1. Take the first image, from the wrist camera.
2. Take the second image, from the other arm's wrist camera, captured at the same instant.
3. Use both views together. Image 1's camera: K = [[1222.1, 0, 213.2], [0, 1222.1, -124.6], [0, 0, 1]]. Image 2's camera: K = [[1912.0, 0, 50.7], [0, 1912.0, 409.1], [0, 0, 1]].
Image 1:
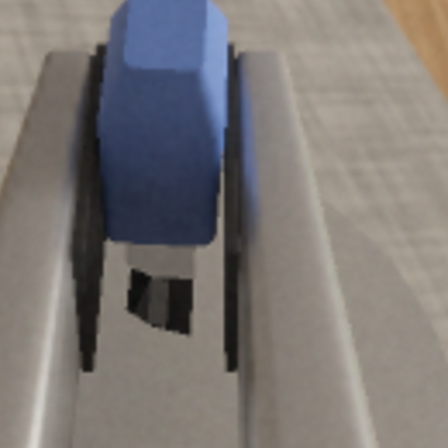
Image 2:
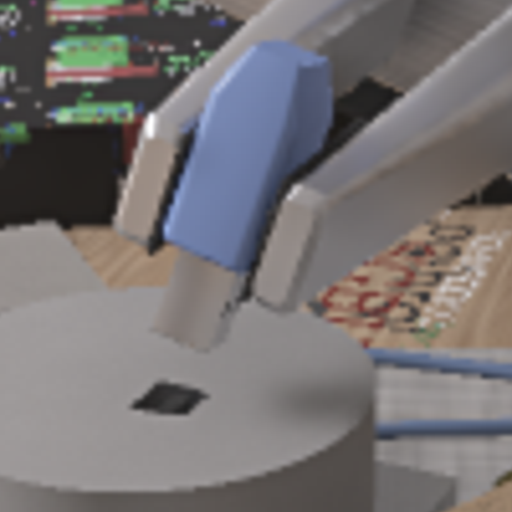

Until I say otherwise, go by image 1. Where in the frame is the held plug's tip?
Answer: [162, 244]
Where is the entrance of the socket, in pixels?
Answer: [160, 297]
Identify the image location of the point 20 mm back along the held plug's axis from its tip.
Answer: [164, 137]
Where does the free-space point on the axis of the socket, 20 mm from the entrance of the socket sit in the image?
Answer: [218, 177]
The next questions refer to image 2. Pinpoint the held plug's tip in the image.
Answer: [190, 336]
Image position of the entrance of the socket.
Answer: [171, 399]
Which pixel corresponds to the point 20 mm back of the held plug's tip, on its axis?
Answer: [243, 186]
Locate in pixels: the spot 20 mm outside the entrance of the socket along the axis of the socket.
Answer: [166, 250]
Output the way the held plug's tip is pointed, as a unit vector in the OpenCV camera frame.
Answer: [-0.29, 0.87, 0.39]
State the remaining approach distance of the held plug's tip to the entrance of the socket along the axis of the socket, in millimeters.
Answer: 8.9 mm
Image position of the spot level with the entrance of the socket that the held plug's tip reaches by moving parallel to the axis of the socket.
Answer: [192, 401]
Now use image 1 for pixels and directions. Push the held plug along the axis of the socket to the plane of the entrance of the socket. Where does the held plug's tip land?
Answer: [138, 296]
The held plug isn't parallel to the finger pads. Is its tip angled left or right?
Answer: left
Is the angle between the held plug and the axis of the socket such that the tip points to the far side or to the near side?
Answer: far side
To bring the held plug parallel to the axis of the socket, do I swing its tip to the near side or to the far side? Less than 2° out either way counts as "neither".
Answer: near side
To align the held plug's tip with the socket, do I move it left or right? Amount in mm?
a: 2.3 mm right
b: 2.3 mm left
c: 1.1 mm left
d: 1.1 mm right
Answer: a
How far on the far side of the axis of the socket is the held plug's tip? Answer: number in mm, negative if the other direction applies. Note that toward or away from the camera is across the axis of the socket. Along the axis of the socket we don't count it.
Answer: -1.3
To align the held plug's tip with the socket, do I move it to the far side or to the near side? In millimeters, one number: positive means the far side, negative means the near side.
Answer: 1.3
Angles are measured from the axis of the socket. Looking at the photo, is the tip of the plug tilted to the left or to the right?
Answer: To the right.
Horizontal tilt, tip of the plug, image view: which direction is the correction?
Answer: Left
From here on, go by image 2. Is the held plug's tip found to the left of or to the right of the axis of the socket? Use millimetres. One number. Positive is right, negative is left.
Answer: 2.6
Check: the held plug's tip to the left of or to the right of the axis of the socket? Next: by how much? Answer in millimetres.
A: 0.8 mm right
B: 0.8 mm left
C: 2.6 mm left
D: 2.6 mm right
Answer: D
